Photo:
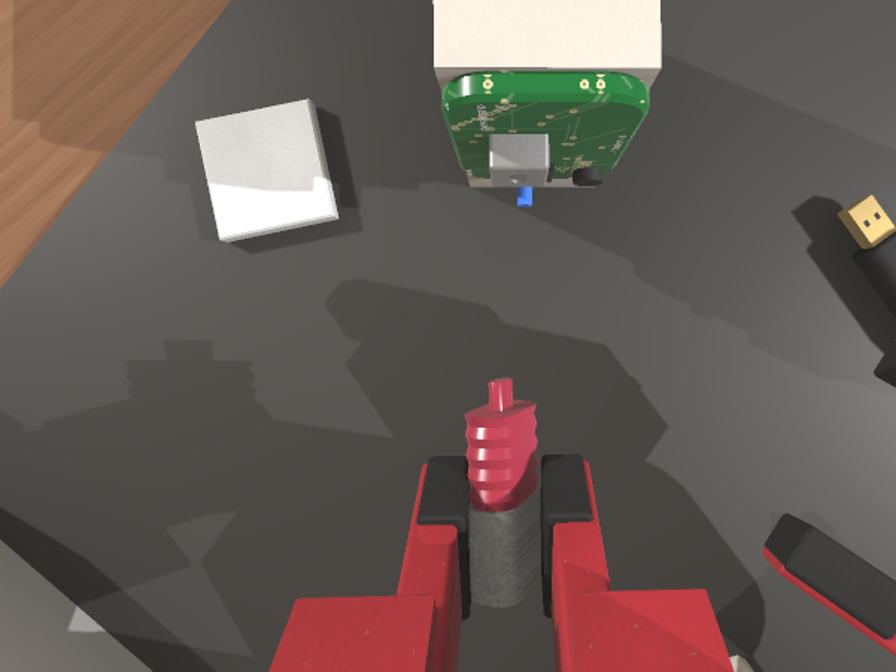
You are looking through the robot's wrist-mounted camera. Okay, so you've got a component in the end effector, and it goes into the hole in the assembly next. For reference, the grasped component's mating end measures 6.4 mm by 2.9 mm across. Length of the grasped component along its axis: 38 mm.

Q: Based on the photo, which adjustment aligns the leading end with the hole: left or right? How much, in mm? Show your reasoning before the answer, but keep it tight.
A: Leading end at x=500, y=380, hole at x=518, y=178
Gap along the axis ≈ 38.1 mm
Pushed straight in, it lands at x=498, y=172
Its miss has a component of 20.2 px left
Scale that way ≈ 5.34 px/mm
Offset = 20.2 / 5.34 = 3.8 mm
=> Right, 3.8 mm
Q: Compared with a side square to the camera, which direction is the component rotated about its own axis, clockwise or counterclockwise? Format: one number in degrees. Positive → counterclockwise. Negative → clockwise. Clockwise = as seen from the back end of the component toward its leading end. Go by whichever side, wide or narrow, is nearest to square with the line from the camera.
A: 25
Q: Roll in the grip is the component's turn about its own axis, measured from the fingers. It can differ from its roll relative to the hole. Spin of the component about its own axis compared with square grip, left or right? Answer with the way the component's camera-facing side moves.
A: Left
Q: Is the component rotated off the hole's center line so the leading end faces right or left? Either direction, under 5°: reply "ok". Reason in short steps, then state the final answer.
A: Leading end at x=500, y=380
30 mm back along its center line: x=506, y=542
If it were straight, that would be at x=501, y=546
The difference has a component of 5.0 px right
At about 5.48 px/mm, that's 5.0 / 5.48 = 0.9 mm
Its back end leans asin(0.9 / 30) = 2° that way, so its leading end points left
=> ok
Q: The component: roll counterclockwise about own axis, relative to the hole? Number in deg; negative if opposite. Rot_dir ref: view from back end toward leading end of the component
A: 23
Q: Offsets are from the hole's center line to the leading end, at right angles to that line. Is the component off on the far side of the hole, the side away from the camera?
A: No
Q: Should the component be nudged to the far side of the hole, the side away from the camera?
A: Yes
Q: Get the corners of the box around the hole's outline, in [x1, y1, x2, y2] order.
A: [510, 174, 527, 182]
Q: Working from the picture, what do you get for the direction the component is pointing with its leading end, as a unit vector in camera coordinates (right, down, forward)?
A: [-0.04, -1.00, -0.03]
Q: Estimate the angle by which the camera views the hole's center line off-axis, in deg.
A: 76°
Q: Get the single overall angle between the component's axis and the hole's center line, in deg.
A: 4°
